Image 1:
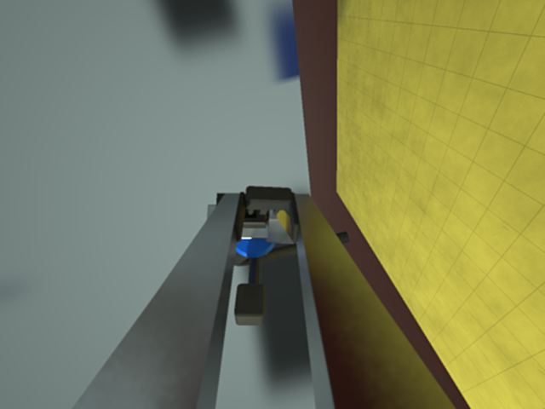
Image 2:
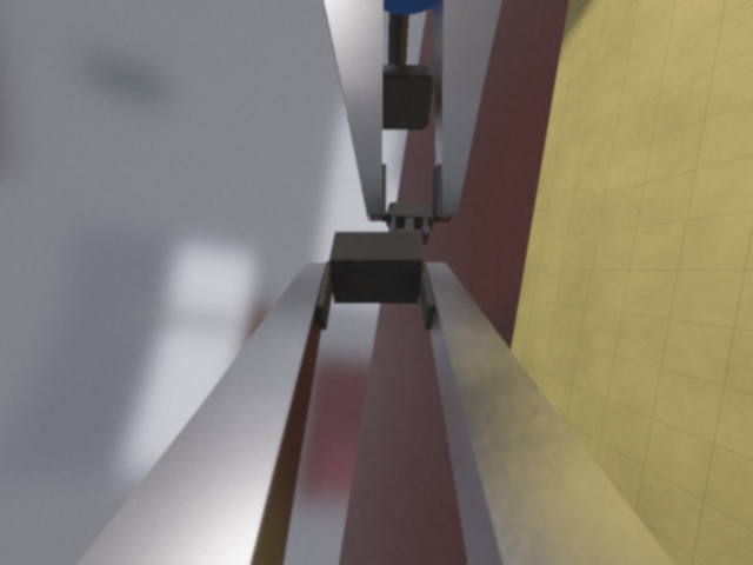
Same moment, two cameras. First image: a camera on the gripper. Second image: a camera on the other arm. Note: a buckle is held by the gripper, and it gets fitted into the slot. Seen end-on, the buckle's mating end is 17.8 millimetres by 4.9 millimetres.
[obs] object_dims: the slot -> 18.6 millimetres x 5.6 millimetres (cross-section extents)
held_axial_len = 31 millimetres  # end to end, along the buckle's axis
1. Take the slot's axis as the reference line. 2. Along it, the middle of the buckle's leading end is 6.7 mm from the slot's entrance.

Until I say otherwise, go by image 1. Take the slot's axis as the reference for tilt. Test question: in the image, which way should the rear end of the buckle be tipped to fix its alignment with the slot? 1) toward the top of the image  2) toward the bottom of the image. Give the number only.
2

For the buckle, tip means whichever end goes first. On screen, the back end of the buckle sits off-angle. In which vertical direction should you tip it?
Down

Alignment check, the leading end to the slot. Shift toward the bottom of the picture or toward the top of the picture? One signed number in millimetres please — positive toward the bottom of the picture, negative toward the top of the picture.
0.5

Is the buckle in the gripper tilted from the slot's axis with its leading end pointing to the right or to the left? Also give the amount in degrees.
7° left

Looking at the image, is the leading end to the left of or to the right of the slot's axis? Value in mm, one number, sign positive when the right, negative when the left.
13.0

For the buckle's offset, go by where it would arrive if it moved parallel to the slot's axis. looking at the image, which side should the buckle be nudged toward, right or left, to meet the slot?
left
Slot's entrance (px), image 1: (241, 213)
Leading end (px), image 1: (262, 210)
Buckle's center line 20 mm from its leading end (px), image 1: (266, 200)
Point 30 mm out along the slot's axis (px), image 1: (235, 202)
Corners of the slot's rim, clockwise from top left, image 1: (226, 208), (256, 209), (256, 218), (226, 217)
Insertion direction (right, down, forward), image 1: [-0.02, 0.20, 0.98]
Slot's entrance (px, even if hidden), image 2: (377, 244)
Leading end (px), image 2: (408, 237)
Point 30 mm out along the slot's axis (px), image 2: (377, 212)
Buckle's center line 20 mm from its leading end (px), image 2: (409, 218)
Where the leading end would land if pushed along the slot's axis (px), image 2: (409, 246)
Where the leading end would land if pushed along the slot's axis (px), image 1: (262, 212)

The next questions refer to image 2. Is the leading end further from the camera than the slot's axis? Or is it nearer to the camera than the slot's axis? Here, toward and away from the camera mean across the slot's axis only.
Further

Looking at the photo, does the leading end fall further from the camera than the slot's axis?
Yes
